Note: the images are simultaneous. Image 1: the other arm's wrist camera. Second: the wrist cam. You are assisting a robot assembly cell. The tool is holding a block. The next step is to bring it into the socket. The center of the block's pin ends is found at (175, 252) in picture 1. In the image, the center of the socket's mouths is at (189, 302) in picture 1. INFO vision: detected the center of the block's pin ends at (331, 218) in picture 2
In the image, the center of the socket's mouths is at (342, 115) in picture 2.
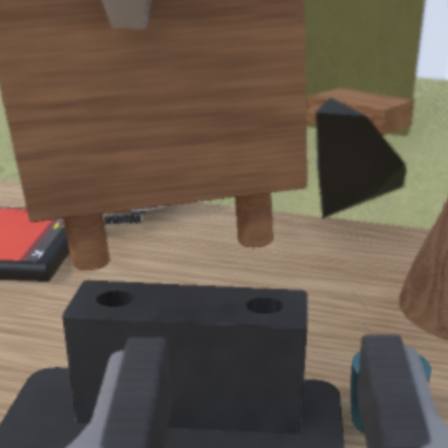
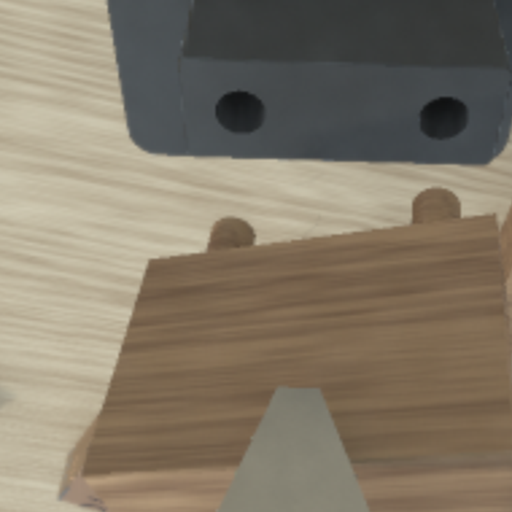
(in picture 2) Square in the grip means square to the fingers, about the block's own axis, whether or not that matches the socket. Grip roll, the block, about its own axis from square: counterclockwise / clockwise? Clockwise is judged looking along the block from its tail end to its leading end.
Counterclockwise
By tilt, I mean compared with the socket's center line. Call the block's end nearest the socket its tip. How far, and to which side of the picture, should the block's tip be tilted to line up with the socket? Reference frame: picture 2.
4.6° to the left
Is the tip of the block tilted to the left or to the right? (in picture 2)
The tip is tilted to the right.
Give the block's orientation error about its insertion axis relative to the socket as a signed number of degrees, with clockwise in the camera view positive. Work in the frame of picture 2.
-16.6°
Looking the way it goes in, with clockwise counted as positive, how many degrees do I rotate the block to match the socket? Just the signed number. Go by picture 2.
+16.6
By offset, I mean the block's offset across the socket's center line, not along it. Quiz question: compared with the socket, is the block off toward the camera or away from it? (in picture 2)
Away from it
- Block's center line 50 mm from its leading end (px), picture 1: (148, 23)
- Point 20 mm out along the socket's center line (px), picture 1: (187, 229)
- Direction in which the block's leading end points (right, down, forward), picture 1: [0.05, 0.86, 0.51]
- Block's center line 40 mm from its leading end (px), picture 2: (311, 386)
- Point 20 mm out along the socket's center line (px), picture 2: (343, 181)
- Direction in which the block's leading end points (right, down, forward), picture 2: [0.11, -0.75, 0.65]
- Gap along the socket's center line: 18.0 mm
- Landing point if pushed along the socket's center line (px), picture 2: (331, 159)
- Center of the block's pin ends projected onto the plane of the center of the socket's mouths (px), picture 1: (177, 320)
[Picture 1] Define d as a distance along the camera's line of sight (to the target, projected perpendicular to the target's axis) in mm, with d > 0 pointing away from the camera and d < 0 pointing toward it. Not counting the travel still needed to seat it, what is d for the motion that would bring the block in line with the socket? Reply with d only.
10.2
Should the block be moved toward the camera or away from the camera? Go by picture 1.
away from the camera
